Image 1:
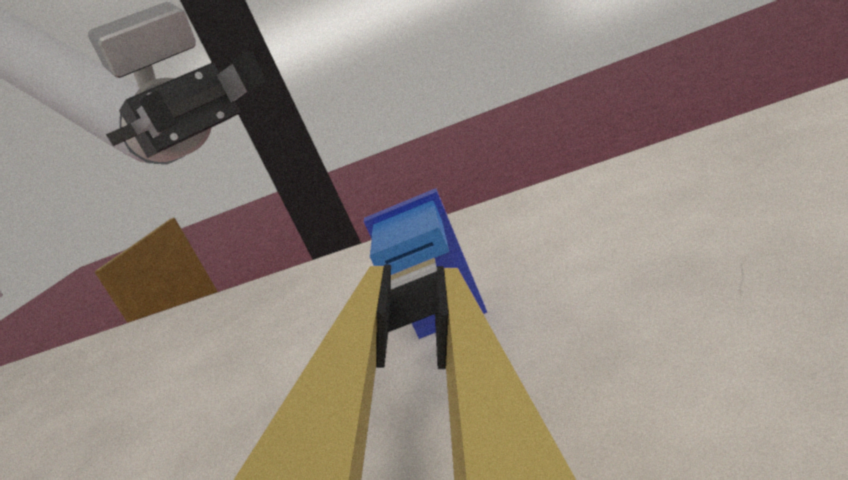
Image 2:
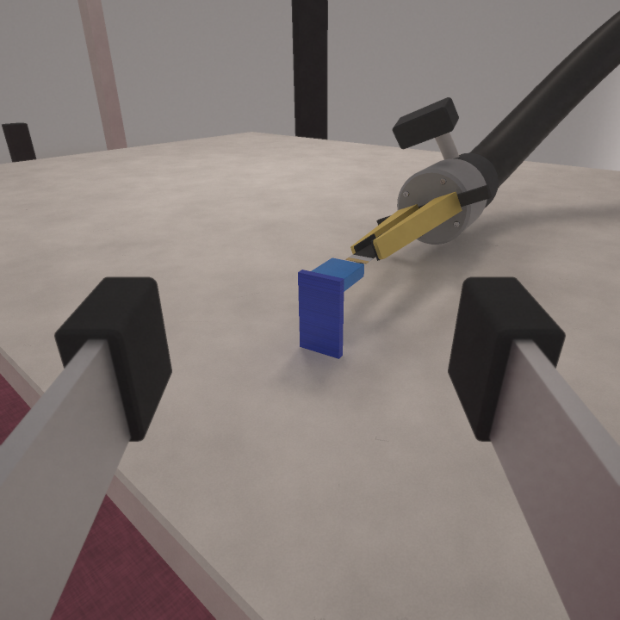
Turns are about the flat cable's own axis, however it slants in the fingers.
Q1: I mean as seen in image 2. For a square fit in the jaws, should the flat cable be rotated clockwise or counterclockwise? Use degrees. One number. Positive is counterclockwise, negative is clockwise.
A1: +24
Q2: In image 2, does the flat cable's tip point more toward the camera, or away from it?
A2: Toward
